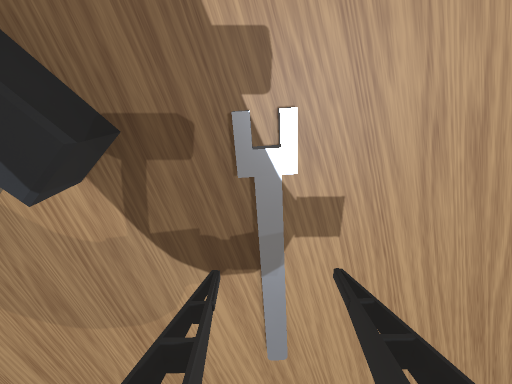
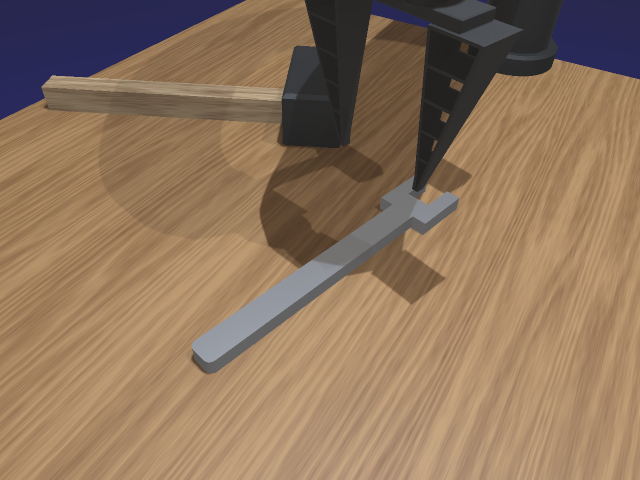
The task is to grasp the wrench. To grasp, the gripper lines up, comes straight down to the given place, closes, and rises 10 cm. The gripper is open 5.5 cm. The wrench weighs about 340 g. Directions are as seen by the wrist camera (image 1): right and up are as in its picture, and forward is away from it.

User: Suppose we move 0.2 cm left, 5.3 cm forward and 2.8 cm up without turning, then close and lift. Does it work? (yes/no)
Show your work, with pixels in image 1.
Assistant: Open fingertips: (228, 208) and (306, 207)
Their height above the table: 0.4 cm
Way in: clear.
The fingers overlap it by 0.6 cm from their tips.
Width at the pads: 1.7 cm
Once gripped, the pads press on it head-on.
Weight: about 340 g
Center of mass: (271, 245), 3.0 cm horizontally from the middle of where it's gripped
The pads can hold that.
Answer: yes

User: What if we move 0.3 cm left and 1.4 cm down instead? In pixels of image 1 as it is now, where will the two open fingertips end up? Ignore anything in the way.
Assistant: (213, 303) and (326, 301)

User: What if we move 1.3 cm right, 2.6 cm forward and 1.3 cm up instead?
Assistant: (248, 236) and (341, 235)

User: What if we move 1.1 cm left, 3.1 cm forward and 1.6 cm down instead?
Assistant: (209, 284) and (299, 282)

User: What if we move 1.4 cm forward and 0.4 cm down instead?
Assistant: (223, 274) and (325, 272)

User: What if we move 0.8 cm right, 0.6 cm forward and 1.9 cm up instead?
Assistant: (237, 233) and (345, 232)

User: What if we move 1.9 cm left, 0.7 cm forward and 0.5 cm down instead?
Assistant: (184, 278) and (291, 277)

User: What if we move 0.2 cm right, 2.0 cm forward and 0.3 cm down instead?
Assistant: (228, 267) and (325, 265)
